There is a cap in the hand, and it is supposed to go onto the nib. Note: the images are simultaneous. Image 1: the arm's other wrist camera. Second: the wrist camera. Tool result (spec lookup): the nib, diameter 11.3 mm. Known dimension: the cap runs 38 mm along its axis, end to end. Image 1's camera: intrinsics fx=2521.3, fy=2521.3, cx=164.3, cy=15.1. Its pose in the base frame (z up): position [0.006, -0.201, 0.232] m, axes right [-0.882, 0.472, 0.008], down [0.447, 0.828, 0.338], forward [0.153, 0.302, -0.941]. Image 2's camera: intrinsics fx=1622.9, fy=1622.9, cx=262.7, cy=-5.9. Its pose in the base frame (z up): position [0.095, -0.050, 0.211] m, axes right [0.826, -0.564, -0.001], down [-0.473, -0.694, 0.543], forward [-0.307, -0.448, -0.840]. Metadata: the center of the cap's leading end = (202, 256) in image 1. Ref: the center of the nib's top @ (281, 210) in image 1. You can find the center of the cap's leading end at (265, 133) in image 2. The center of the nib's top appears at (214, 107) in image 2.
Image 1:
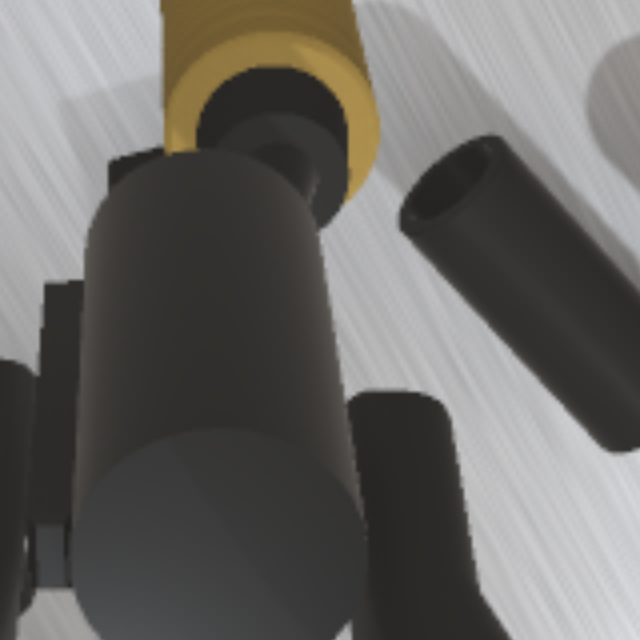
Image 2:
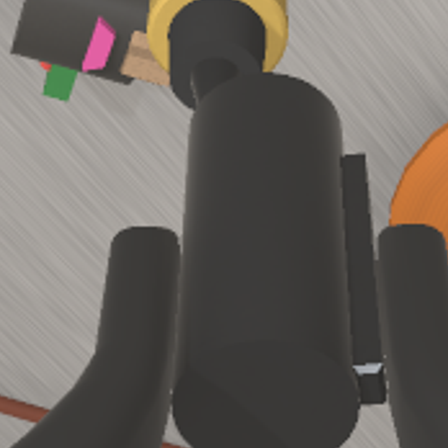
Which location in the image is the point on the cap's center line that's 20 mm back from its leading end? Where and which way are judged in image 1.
(210, 399)
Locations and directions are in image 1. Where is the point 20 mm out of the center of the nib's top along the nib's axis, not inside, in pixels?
(298, 343)
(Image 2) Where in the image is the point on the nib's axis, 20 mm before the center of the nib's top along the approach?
(208, 231)
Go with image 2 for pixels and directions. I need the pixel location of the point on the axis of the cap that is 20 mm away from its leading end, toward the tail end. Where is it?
(265, 264)
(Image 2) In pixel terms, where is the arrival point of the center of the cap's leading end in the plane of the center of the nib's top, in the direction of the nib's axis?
(265, 98)
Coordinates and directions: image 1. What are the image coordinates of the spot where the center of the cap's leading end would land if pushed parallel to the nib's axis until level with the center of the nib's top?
(200, 219)
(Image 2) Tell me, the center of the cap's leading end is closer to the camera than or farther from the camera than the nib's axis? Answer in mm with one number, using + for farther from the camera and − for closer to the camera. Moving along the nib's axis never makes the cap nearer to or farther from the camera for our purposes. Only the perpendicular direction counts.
-1.4
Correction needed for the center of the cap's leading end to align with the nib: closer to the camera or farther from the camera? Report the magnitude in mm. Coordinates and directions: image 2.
1.4 mm farther
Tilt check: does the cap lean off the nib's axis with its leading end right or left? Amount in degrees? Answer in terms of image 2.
0°
